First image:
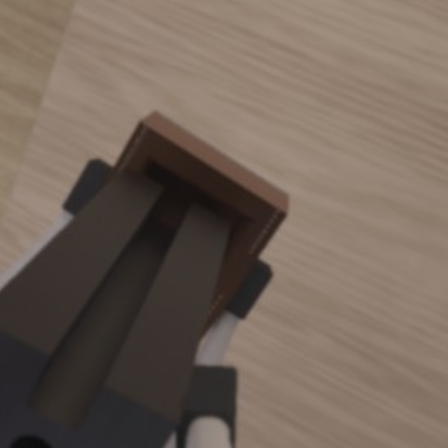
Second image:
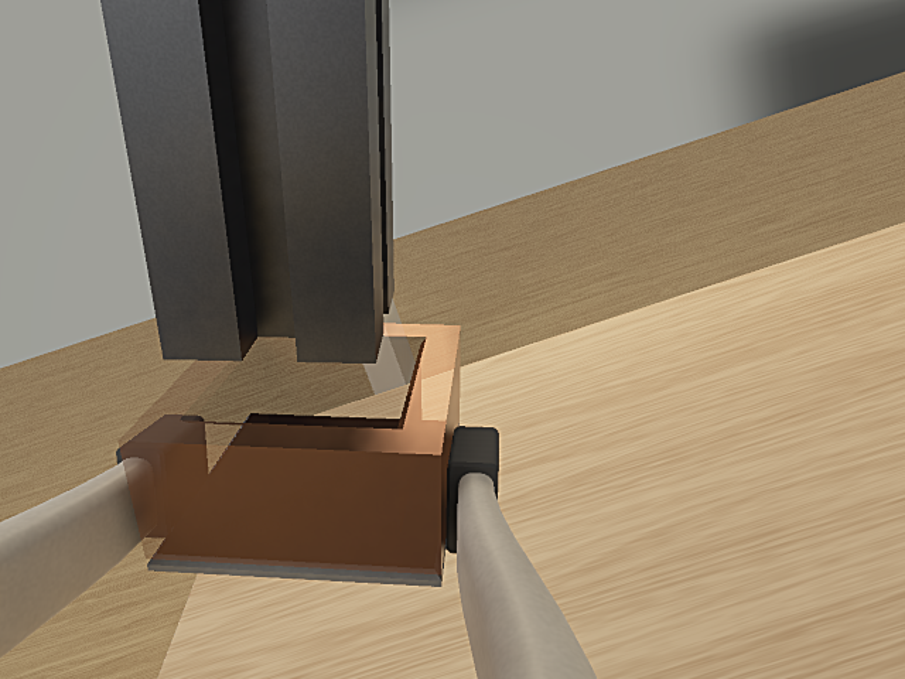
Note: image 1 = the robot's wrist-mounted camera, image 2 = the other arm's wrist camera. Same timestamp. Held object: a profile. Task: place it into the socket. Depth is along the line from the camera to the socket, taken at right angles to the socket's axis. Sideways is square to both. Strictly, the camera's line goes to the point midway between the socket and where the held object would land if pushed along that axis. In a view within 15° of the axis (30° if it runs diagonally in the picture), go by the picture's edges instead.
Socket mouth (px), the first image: (169, 238)

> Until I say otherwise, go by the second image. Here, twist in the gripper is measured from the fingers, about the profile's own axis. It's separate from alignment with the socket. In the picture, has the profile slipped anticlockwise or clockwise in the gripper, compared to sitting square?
clockwise

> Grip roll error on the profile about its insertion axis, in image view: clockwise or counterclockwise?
clockwise
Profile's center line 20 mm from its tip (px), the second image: (282, 196)
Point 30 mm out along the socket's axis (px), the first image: (149, 274)
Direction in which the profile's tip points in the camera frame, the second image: [-0.02, 0.91, 0.41]
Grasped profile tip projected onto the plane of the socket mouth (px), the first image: (158, 234)
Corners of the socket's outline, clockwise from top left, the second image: (258, 333), (420, 338), (396, 425), (188, 417)
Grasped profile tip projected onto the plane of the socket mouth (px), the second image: (298, 374)
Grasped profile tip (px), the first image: (152, 244)

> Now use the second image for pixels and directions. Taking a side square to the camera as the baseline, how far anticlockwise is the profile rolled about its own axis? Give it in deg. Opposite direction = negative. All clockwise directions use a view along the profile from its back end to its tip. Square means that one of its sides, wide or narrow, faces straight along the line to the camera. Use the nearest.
-14.4

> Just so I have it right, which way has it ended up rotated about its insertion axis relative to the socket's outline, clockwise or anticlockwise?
Anticlockwise
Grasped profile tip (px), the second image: (293, 321)
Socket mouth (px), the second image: (318, 373)
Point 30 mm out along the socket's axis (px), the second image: (302, 194)
